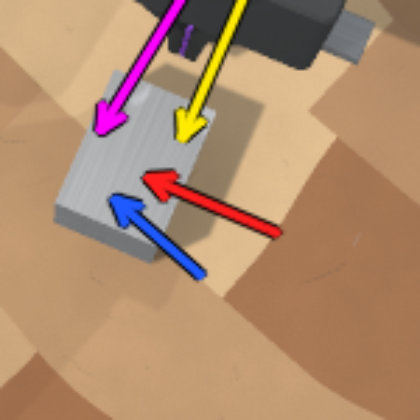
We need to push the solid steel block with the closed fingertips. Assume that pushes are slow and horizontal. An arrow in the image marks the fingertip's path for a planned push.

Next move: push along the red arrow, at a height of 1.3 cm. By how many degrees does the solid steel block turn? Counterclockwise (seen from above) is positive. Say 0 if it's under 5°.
0
